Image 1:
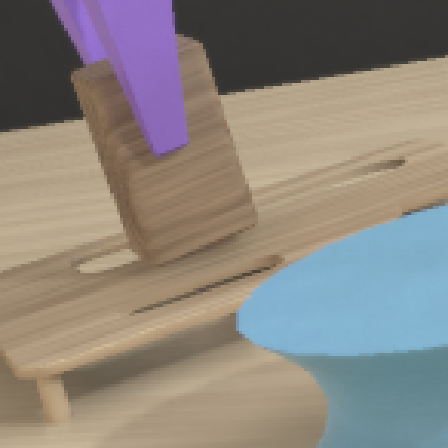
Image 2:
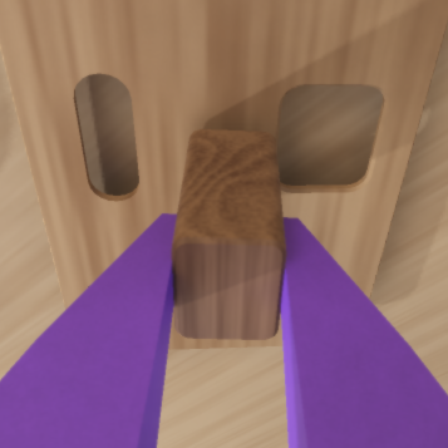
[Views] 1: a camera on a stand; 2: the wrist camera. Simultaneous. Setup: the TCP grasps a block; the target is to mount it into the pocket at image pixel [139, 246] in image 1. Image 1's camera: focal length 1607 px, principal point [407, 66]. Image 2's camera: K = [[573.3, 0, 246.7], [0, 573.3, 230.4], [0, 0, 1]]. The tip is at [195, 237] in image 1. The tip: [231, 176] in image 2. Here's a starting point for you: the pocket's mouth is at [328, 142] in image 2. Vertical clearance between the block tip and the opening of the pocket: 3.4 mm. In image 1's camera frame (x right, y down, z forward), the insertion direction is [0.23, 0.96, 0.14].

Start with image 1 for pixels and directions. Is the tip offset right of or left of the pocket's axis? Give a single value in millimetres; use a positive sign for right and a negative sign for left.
+13.6

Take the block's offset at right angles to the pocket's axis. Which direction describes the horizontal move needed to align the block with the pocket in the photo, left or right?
Left

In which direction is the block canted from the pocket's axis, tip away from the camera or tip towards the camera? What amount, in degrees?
5° away

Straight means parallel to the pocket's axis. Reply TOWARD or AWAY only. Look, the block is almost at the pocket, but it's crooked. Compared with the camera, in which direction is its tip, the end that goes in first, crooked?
AWAY

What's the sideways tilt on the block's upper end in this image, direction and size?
Left, 4°

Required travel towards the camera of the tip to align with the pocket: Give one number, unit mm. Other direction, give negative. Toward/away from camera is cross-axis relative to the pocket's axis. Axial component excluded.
-23.6

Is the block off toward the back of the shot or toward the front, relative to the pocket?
Toward the front

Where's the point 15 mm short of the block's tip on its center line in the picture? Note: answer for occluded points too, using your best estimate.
[176, 180]

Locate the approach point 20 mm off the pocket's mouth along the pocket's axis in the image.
[119, 170]

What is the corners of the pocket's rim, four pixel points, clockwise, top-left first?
[67, 258], [186, 219], [214, 233], [89, 275]

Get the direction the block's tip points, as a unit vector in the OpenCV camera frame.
[0.28, 0.93, 0.24]

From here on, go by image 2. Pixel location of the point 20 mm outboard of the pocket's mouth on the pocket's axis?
[342, 188]

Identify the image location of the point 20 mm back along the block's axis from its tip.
[230, 219]

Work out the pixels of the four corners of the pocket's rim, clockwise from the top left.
[283, 86], [389, 87], [365, 190], [273, 190]

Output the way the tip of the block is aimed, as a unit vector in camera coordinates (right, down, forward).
[-0.01, -0.60, 0.80]

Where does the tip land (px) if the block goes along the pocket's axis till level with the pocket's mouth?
[230, 168]

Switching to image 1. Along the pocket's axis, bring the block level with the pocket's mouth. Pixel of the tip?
[199, 250]

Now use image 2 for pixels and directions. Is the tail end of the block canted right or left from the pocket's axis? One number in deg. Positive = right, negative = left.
-3
